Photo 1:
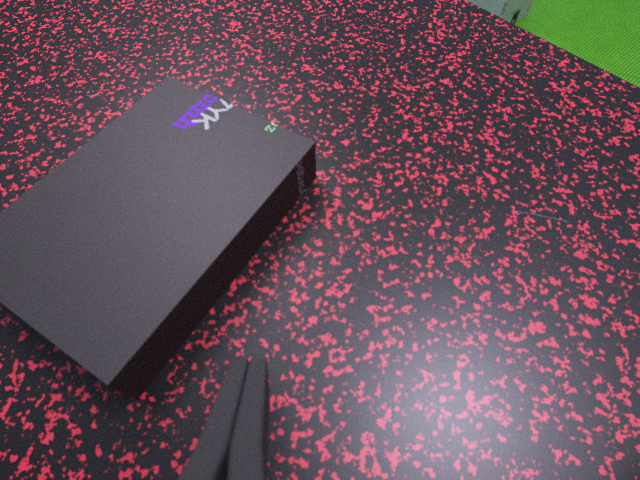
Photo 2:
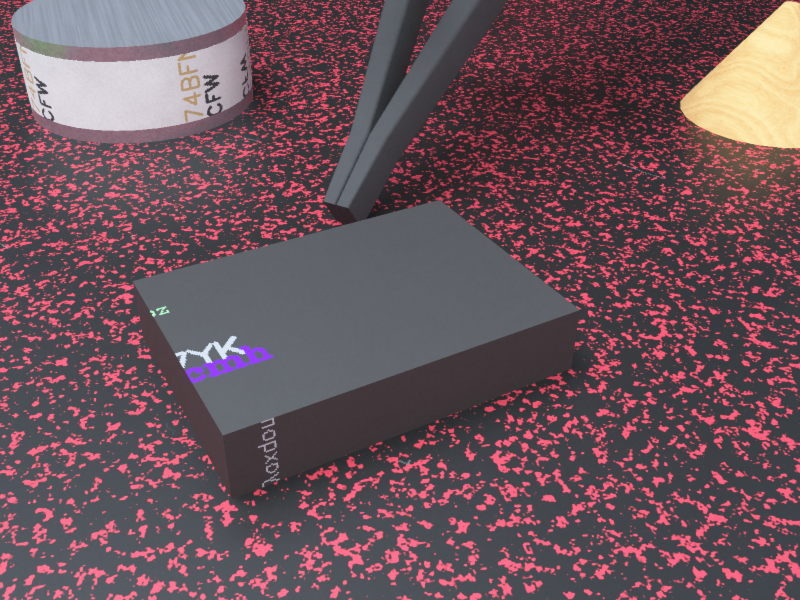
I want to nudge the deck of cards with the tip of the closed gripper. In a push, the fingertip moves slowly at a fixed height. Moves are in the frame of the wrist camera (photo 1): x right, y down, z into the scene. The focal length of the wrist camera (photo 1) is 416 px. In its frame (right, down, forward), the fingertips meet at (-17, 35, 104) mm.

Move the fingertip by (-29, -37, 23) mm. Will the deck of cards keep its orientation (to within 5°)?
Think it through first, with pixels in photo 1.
The push goes from (251, 380) to (169, 232).
In photo 1, it goes mostly up.
The center of mass is at (155, 212). Projected to the push's height, it's at (158, 217).
The push's line passes through the center of mass.
Pushing up, through the center of mass, slides it with almost no turn.
Answer: Yes

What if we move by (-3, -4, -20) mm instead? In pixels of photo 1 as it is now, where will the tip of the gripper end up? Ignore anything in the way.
(221, 396)

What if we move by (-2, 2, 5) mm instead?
(245, 381)
